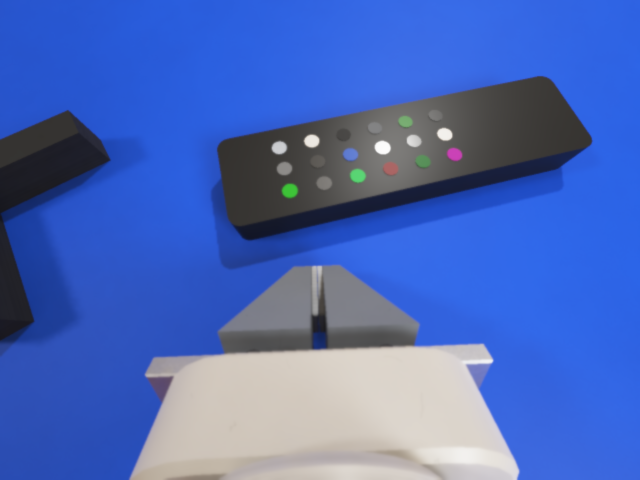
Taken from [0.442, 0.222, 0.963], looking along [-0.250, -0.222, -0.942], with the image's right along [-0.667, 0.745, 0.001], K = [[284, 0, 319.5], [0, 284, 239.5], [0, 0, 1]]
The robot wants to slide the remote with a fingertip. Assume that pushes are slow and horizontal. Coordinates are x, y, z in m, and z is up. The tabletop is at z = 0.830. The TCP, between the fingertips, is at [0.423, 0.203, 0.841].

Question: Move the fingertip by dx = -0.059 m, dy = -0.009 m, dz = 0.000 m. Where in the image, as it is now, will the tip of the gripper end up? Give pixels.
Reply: [383, 175]

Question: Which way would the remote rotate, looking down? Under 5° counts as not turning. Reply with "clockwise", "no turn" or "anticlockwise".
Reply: clockwise

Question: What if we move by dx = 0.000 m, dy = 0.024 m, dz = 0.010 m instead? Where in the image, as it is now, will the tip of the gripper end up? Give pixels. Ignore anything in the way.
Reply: [363, 309]

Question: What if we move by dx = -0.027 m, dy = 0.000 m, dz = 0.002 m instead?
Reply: [356, 230]

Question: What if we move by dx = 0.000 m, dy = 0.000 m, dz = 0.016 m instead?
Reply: [316, 264]

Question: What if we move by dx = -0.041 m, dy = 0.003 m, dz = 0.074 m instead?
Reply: [450, 75]

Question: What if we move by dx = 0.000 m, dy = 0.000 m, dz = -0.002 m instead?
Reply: [317, 275]
